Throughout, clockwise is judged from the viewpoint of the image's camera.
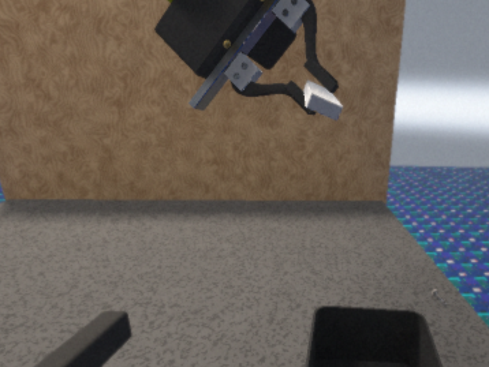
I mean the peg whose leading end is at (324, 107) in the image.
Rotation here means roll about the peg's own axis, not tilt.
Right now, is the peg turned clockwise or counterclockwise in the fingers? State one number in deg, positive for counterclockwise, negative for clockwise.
+20
